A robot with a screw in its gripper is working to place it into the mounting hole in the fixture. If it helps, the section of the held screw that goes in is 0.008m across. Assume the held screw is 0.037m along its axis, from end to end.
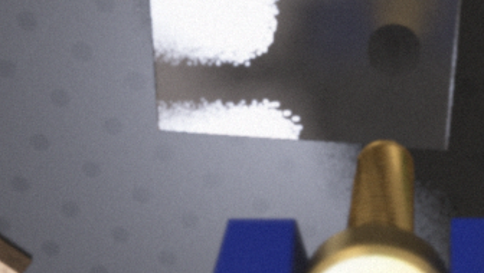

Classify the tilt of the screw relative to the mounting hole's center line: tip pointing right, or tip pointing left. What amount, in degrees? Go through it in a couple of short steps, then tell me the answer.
Tip at (385, 166)
20 mm back along its center line: (380, 236)
If it were straight, that would be at (377, 236)
The difference has a component of 2.5 px right
At about 8.79 px/mm, that's 2.5 / 8.79 = 0.3 mm
Its tail end leans asin(0.3 / 20) = 1° that way, so its tip points left
So: 1° left
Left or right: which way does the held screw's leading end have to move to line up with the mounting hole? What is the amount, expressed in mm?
0.6 mm left
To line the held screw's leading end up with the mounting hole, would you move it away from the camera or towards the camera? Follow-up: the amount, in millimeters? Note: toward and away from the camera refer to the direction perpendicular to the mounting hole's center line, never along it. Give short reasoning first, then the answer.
Tip at (385, 166), mounting hole at (394, 50)
Gap along the axis ≈ 37.5 mm
Pushed straight in, it lands at (394, 79)
Its miss has a component of 28.2 px away from the camera
Scale that way ≈ 5.63 px/mm
Offset = 28.2 / 5.63 = 5.0 mm
So: 5.0 mm towards
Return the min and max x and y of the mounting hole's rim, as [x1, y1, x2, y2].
[366, 23, 421, 76]
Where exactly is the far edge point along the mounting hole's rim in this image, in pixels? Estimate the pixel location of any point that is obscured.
(391, 76)
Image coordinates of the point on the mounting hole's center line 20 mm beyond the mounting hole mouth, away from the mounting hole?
(389, 88)
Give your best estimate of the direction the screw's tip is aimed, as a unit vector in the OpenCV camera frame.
[-0.01, -0.45, 0.89]
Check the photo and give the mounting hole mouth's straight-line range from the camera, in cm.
15.1 cm
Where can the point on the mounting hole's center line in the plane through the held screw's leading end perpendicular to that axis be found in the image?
(384, 131)
